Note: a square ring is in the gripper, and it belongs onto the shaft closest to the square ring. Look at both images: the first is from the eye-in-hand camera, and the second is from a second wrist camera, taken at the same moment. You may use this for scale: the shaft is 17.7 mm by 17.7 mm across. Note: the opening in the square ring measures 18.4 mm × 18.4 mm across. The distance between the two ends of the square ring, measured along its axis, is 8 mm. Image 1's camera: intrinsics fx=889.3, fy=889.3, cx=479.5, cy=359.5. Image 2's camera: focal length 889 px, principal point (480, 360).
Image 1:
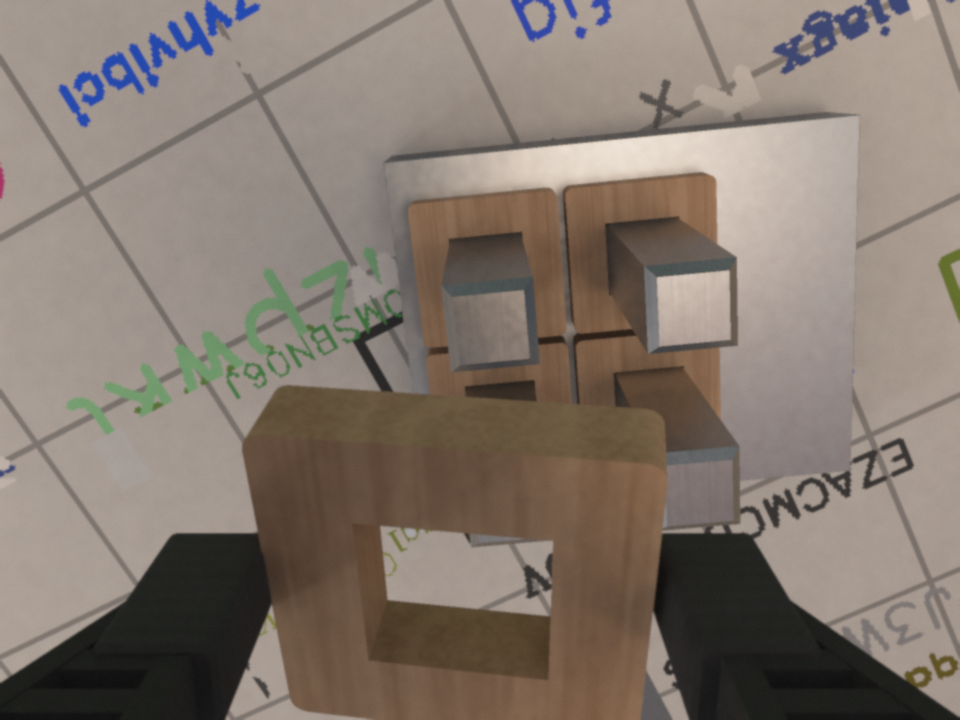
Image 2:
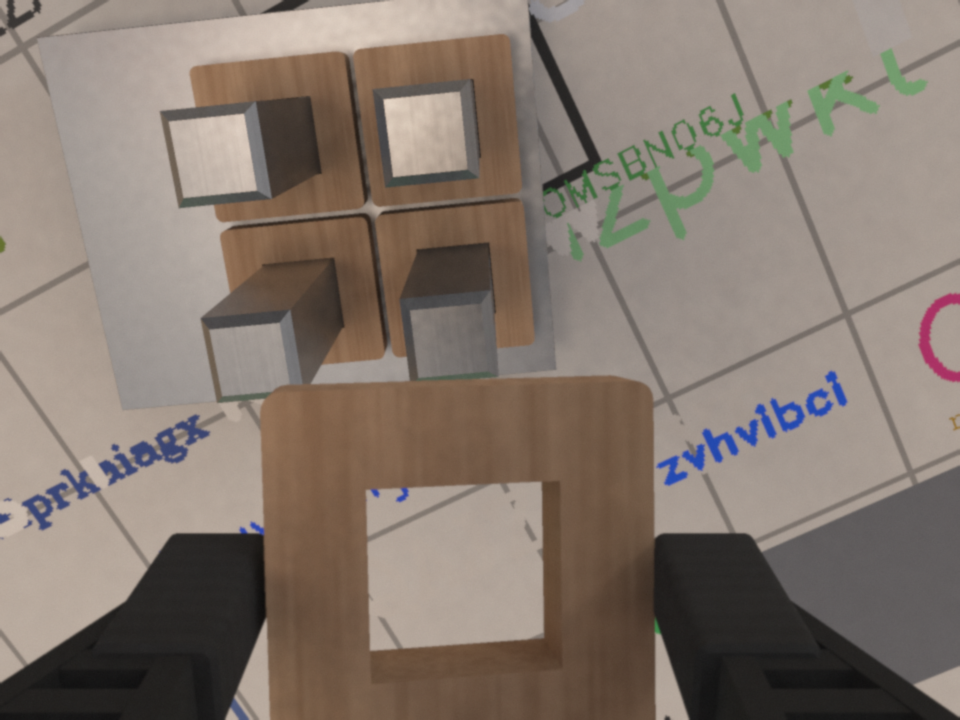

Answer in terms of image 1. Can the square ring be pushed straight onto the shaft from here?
No. Swing the square ring's back end 8.6° right and 14.0° towards the camera, pivoting on its leading end. Turn it 5.6° counterclockwise, as seen from its back end. Move the square ring 3.5 mm right and 0.5 mm towards the camera. Then push it straight on.
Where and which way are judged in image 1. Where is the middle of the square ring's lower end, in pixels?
(468, 544)
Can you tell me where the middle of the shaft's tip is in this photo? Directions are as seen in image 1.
(491, 328)
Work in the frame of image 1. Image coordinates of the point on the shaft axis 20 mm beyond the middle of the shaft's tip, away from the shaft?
(492, 358)
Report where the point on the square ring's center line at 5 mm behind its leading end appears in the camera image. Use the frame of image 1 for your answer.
(460, 579)
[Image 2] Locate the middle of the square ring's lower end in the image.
(455, 557)
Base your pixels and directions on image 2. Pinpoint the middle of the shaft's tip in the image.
(449, 341)
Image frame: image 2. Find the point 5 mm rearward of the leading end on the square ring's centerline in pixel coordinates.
(462, 571)
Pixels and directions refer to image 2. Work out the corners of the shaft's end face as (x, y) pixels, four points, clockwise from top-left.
(410, 310), (481, 303), (487, 371), (418, 378)
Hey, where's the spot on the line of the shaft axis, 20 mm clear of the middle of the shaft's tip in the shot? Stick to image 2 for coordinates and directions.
(445, 373)
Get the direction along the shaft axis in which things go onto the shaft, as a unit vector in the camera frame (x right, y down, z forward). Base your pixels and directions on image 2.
[0.00, -0.29, 0.96]
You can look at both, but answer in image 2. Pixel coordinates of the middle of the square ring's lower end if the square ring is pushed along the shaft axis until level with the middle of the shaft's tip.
(467, 338)
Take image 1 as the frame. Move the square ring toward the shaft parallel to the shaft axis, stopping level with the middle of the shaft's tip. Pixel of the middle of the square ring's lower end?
(473, 331)
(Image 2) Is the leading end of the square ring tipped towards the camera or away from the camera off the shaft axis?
Away
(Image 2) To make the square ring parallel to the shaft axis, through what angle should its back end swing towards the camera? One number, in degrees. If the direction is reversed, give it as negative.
-14.8
